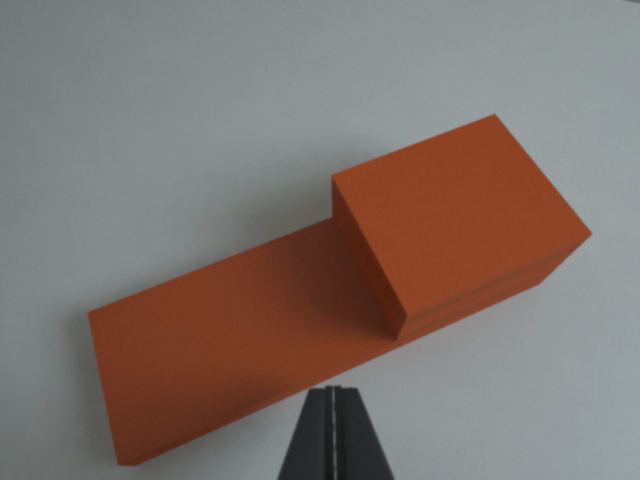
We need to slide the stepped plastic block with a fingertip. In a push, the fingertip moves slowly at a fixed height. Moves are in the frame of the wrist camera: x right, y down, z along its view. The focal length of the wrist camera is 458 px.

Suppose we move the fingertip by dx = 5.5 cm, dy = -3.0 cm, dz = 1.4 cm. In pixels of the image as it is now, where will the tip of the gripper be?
(517, 281)

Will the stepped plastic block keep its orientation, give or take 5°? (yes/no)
yes
